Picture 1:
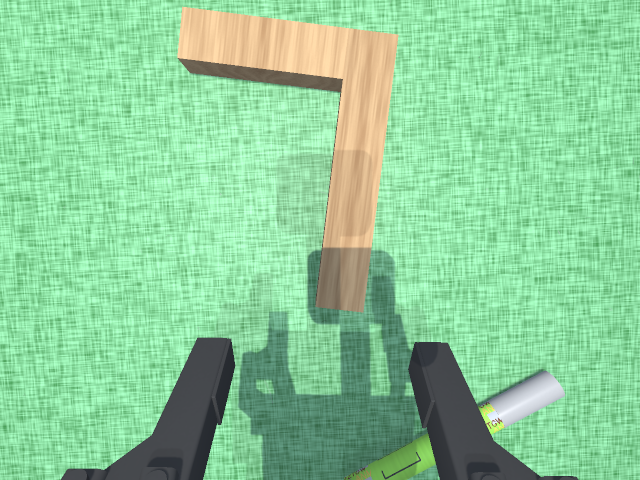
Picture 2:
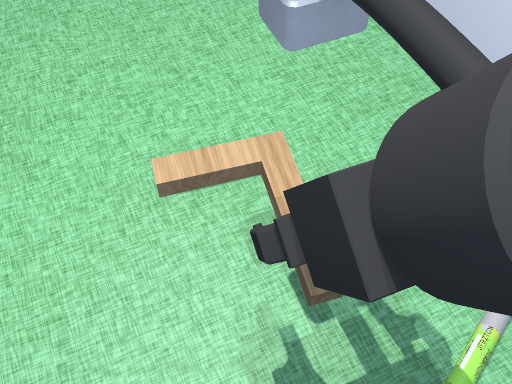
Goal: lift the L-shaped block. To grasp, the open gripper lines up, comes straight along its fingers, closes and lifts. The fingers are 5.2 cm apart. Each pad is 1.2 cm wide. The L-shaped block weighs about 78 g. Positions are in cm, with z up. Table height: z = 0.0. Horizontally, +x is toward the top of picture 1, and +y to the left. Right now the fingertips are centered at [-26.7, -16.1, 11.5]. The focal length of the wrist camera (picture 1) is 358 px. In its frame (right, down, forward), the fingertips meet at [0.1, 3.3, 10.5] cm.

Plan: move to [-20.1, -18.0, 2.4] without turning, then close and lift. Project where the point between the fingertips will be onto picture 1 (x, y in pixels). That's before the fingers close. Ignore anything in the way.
[354, 170]

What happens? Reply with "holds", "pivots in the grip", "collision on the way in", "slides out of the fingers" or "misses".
misses
